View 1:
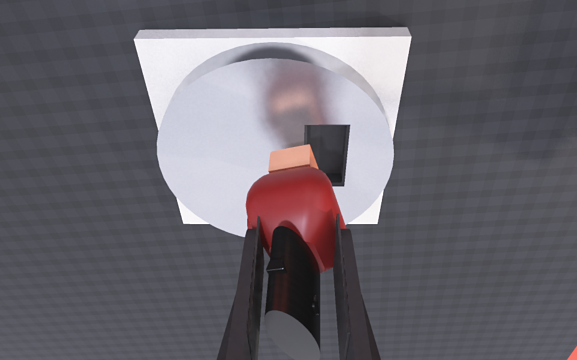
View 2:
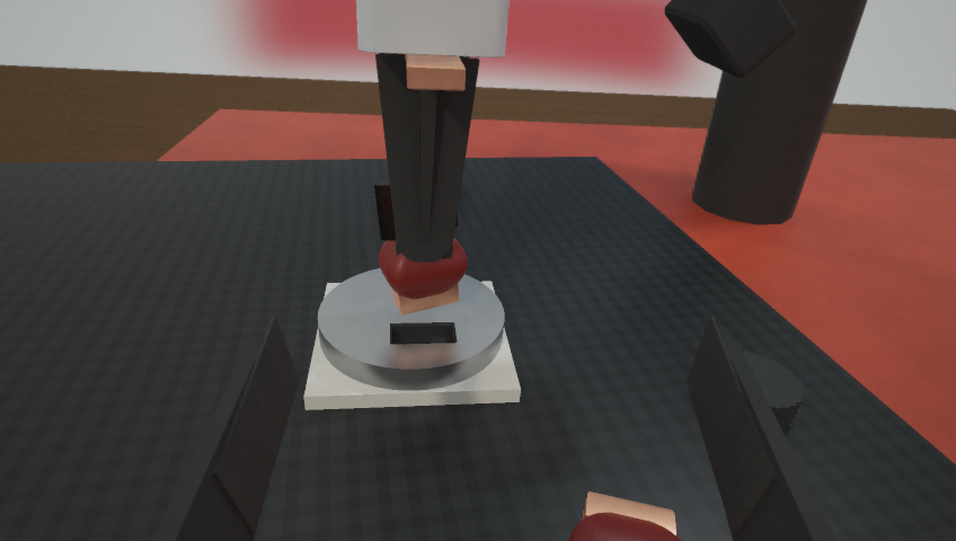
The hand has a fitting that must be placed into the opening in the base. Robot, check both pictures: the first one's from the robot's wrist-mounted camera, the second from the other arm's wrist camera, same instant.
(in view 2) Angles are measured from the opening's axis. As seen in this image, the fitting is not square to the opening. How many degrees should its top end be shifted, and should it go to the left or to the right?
5.1 degrees, to the right
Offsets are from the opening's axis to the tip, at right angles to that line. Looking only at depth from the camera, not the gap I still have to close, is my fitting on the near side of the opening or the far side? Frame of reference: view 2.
It's on the far side.
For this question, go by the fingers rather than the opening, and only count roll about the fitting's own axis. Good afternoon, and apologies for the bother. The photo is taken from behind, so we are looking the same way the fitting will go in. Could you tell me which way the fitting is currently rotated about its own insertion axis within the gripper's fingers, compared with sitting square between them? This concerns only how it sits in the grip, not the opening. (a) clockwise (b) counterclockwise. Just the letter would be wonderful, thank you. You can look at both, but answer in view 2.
b
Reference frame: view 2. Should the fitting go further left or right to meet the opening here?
left
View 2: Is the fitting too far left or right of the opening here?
right
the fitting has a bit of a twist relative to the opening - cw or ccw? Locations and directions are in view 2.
ccw
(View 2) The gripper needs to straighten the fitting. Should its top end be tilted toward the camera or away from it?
toward
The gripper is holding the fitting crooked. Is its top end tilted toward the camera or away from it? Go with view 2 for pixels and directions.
away
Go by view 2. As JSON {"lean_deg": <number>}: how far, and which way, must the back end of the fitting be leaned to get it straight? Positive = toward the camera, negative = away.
{"lean_deg": 1.9}
